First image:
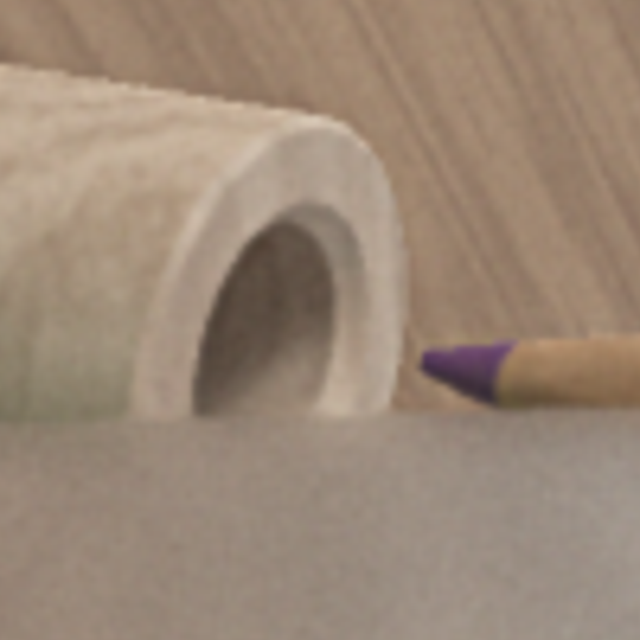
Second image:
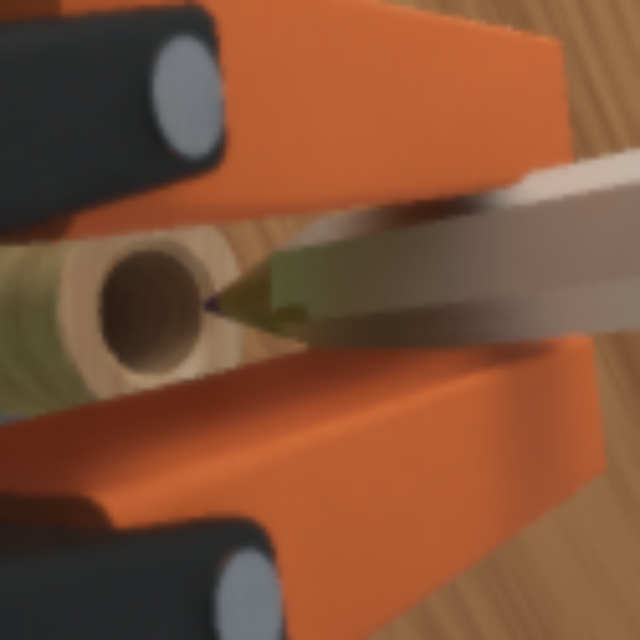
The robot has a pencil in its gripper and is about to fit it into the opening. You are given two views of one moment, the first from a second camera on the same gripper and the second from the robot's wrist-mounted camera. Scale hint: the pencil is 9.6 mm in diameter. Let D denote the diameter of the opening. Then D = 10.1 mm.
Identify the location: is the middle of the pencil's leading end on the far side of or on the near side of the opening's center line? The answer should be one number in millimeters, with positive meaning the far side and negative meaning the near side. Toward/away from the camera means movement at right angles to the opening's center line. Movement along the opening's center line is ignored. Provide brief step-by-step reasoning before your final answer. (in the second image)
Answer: The second image: leading end at [208, 305], opening at [158, 313]
The first image: leading end at [428, 362], opening at [283, 360]
Let g be the gap along the axis, d the offset away from the second image's camera, and s the offset downward in the second image
s ≈ -0.5 mm
In the second image it looks 3.9 mm out along the axis: 0.55 g + 0.83 d = 3.9
In the first image it looks 5.2 mm out along the axis: 0.86 g + 0.43 d + 0.27 s = 5.2
Solving: g = 5.8 mm, d = 0.9 mm
Answer: 0.9
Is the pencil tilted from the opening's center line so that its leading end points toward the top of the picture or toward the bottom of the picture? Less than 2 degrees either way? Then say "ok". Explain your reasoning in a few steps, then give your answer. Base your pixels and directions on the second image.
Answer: Leading end at [208, 305]
30 mm back along its center line: [431, 272]
If it were straight, that would be at [481, 301]
The difference has a component of 29.8 px toward the top of the picture
At about 15.82 px/mm, that's 29.8 / 15.82 = 1.9 mm
Its rear end leans asin(1.9 / 30) = 4° that way, so its leading end points toward the bottom of the picture
Answer: down
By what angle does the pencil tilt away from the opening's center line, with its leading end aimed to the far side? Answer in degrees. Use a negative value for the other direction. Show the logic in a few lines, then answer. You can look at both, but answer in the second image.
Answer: Leading end at [208, 305]
30 mm back along its center line: [431, 272]
If it were straight, that would be at [481, 301]
The difference has a component of 45.3 px to the near side
At about 11.43 px/mm, that's 45.3 / 11.43 = 4.0 mm
Its rear end leans asin(4.0 / 30) = 8° that way, so its leading end points to the far side
Answer: 8
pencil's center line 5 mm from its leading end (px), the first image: [536, 384]
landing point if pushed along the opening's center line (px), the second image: [167, 306]
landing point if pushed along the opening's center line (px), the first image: [296, 337]
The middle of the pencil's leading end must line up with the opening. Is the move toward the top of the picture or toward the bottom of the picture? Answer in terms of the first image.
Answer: down
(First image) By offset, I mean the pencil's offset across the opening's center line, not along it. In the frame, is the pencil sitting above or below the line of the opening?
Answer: Above
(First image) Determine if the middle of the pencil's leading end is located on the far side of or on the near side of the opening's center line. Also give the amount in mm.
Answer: far side, 0.5 mm
